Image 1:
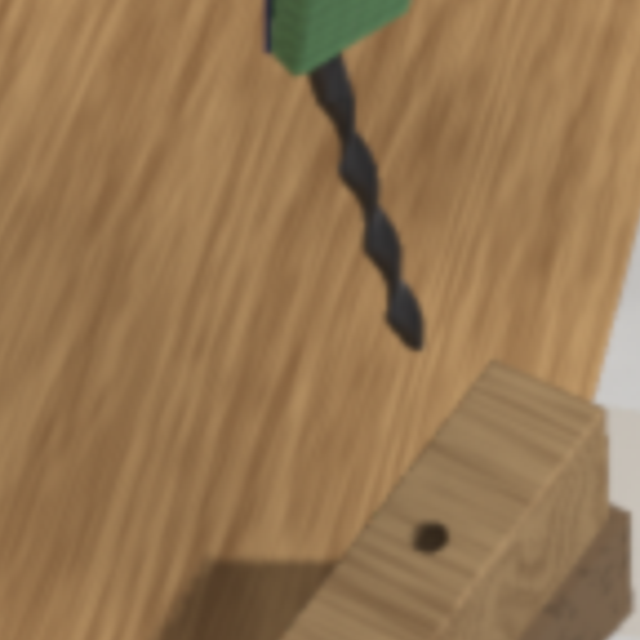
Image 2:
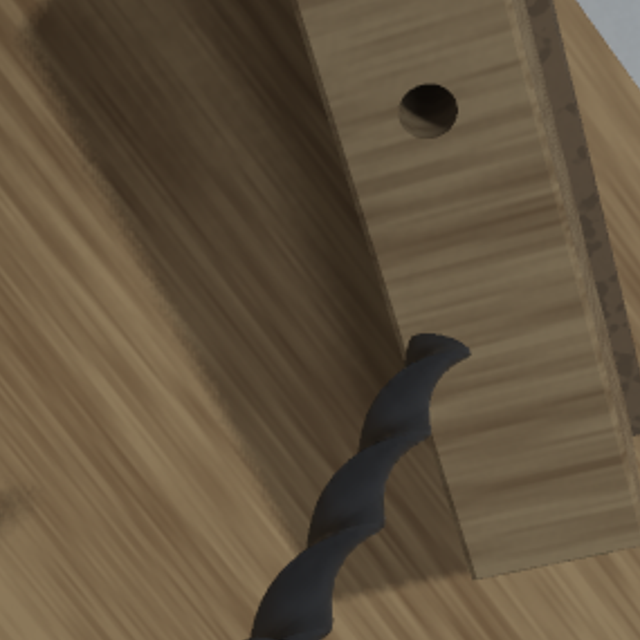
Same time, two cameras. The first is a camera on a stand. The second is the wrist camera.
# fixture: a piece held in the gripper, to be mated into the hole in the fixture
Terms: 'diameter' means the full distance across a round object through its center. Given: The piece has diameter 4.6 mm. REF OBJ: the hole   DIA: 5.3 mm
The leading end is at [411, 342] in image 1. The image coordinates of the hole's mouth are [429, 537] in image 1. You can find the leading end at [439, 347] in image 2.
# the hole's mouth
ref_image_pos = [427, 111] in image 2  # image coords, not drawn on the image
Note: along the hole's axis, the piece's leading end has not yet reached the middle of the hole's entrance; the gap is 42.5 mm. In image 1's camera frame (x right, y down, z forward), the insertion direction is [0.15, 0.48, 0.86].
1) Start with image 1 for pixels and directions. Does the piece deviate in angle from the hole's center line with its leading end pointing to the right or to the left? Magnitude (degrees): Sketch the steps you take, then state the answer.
Leading end at [411, 342]
30 mm back along its center line: [352, 152]
If it were straight, that would be at [397, 179]
The difference has a component of 43.2 px to the left
At about 8.57 px/mm, that's 43.2 / 8.57 = 5.0 mm
Its rear end leans asin(5.0 / 30) = 10° that way, so its leading end points to the right
Answer: right, 10°
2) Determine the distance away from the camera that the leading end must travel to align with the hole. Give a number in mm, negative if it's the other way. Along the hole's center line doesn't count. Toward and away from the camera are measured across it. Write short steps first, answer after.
Image 1: leading end at [411, 342], hole at [429, 537]
Image 2: leading end at [439, 347], hole at [427, 111]
Let g be the gap along the axis, d the offset away from image 1's camera, and s the offset to the right in image 1
s ≈ -0.1 mm
In image 1 it looks 24.1 mm out along the axis: 0.59 g + 0.81 d = 24.1
In image 2 it looks 16.8 mm out along the axis: 0.38 g - 0.58 d - 0.72 s = 16.8
Solving: g = 42.4 mm, d = -1.1 mm
Answer: +1.1
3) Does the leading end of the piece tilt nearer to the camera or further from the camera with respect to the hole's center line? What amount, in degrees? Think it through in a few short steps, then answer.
If it were straight, the piece would be seen about 39° from end-on
It's seen about 51° from end-on
Its rear end leans 51 - 39 = 12° further from the camera, so its leading end points nearer to the camera
Answer: nearer, 12°
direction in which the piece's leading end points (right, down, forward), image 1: [0.31, 0.62, 0.72]
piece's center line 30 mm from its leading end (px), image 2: [315, 580]
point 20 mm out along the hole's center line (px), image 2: [428, 206]
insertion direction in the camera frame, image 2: [0.16, -0.57, 0.81]
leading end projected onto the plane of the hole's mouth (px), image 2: [437, 118]
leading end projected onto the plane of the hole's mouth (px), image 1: [429, 543]
